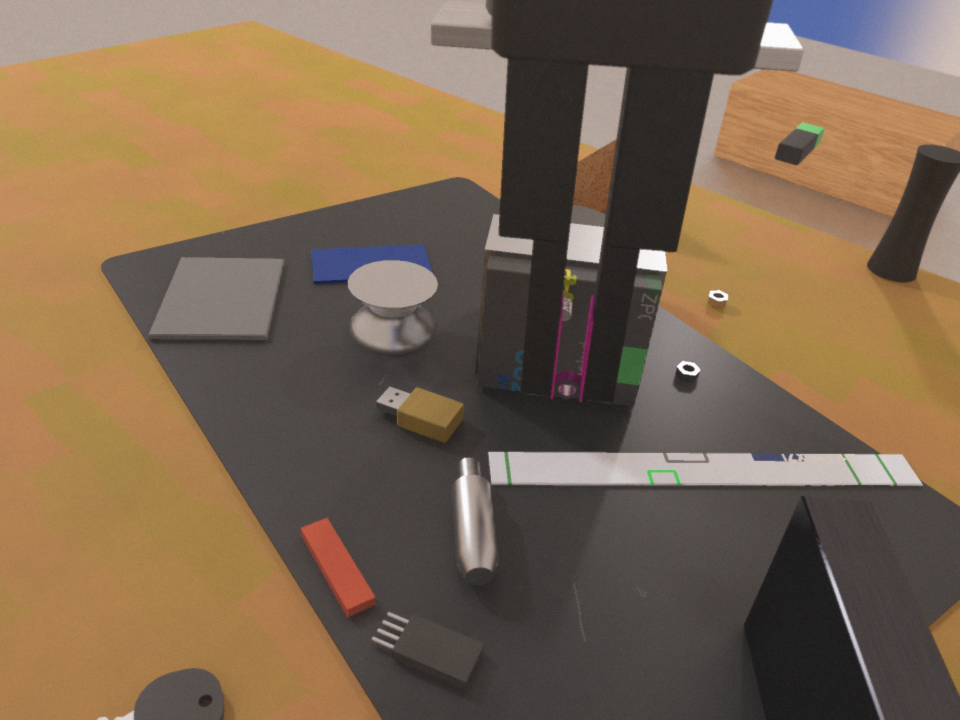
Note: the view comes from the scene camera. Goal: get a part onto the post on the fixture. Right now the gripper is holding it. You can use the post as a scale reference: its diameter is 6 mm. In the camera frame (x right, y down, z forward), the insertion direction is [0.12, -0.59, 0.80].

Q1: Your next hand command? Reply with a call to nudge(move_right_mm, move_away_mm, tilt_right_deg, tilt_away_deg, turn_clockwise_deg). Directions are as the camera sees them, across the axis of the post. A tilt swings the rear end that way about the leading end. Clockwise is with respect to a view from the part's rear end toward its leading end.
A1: nudge(-3.0, -0.6, 1, -10, 0)
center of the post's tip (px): x=564, y=315
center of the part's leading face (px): x=567, y=379
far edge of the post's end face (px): x=564, y=321
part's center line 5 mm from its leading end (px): x=567, y=389
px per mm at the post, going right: 2.4
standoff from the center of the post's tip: 41.9 mm
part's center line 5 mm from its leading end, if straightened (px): x=567, y=387
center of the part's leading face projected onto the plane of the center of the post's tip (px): x=571, y=317
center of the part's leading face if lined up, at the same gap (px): x=559, y=377
